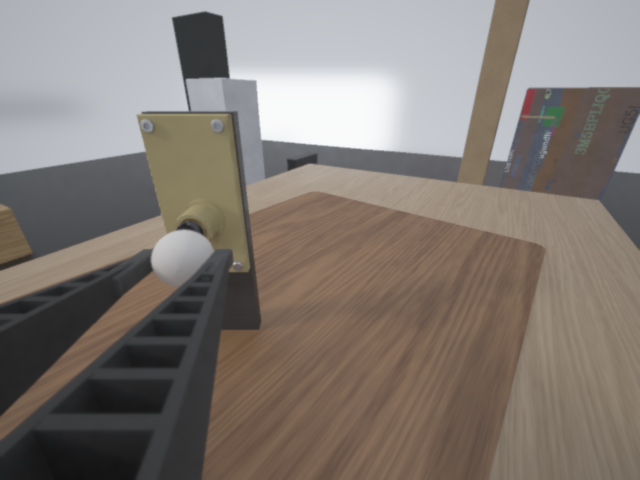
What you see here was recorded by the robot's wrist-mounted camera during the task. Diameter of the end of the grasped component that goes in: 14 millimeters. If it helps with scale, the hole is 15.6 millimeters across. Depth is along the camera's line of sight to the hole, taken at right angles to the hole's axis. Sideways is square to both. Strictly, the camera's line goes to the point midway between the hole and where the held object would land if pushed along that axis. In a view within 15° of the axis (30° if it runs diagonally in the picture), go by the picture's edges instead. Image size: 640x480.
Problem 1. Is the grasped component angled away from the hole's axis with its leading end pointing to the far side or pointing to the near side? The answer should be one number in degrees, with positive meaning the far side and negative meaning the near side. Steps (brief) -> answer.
Leading end at (190, 233)
30 mm back along its center line: (184, 259)
If it were straight, that would be at (163, 262)
The difference has a component of 13.0 px to the near side
At about 1.88 px/mm, that's 13.0 / 1.88 = 6.9 mm
Its rear end leans asin(6.9 / 30) = 13° that way, so its leading end points to the far side
So: 13
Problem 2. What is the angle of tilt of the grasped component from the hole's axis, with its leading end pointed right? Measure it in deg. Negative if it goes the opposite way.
-11
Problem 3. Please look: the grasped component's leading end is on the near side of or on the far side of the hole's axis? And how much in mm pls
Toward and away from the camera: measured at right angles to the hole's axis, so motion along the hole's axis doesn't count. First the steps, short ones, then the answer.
Leading end at (190, 233), hole at (192, 231)
Gap along the axis ≈ 4.5 mm
Pushed straight in, it lands at (193, 229)
Its miss has a component of 2.1 px to the near side
Scale that way ≈ 1.59 px/mm
Offset = 2.1 / 1.59 = 1.3 mm
So: 1.3 mm to the near side
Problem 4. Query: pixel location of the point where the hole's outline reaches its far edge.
(184, 240)
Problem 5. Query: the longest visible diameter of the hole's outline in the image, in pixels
30
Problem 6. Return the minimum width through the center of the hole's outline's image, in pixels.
24
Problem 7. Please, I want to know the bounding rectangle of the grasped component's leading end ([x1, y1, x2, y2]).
[176, 221, 203, 244]
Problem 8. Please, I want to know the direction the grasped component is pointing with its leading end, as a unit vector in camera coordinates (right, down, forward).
[-0.30, -0.40, 0.87]
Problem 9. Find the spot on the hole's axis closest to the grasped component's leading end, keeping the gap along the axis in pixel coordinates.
(189, 235)
